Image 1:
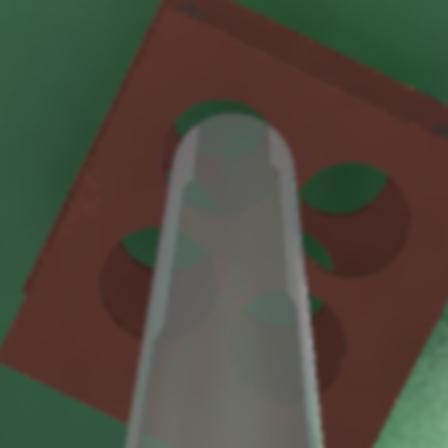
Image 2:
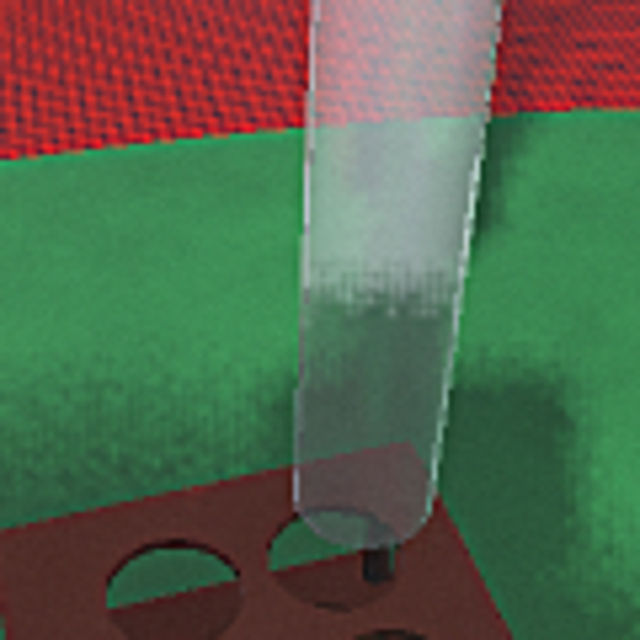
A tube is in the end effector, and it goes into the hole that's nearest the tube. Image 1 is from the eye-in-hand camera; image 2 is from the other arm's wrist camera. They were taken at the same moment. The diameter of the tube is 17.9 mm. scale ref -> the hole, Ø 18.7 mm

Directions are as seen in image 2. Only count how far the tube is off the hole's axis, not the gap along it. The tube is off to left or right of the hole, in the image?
Right
